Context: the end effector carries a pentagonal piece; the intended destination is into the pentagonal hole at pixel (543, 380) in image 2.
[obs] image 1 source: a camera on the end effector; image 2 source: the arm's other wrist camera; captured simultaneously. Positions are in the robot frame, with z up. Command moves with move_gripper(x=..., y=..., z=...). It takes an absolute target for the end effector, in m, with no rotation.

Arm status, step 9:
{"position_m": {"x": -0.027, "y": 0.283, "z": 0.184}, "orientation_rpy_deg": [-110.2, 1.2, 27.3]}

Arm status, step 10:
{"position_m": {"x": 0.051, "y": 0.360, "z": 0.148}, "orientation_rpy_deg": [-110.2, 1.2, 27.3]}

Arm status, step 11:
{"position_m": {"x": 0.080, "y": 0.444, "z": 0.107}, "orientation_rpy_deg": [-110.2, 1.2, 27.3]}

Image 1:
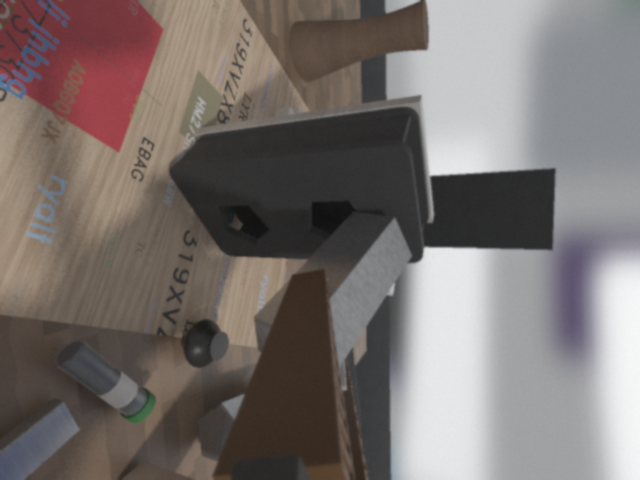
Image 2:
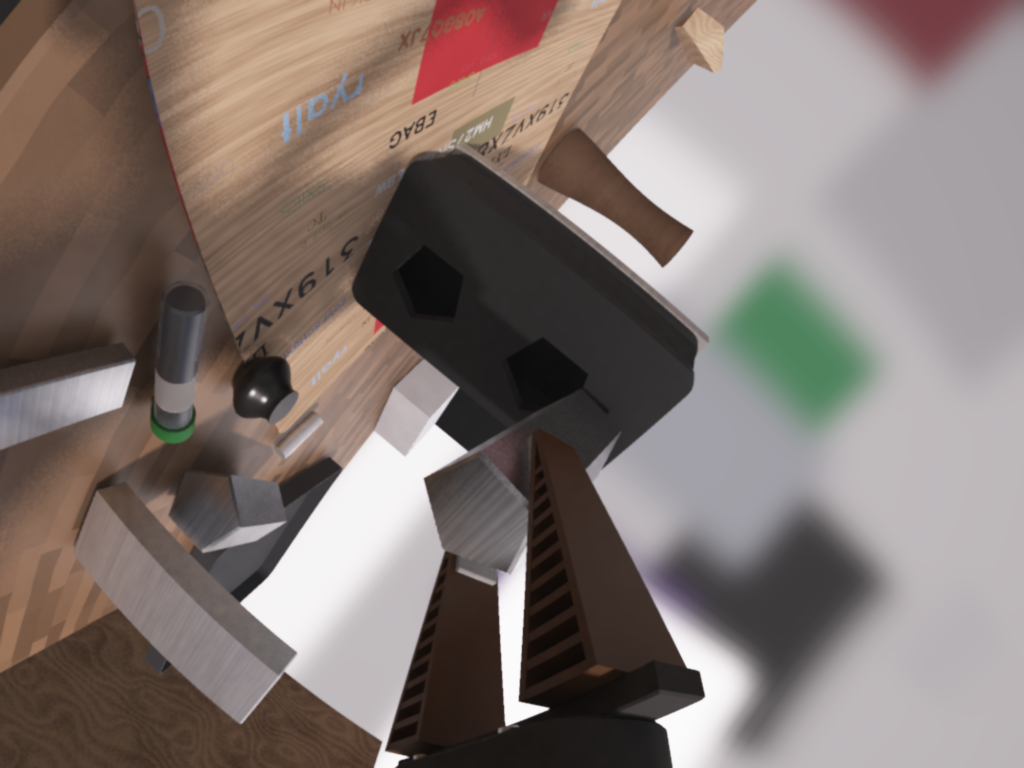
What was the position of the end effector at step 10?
{"x": 0.051, "y": 0.360, "z": 0.148}
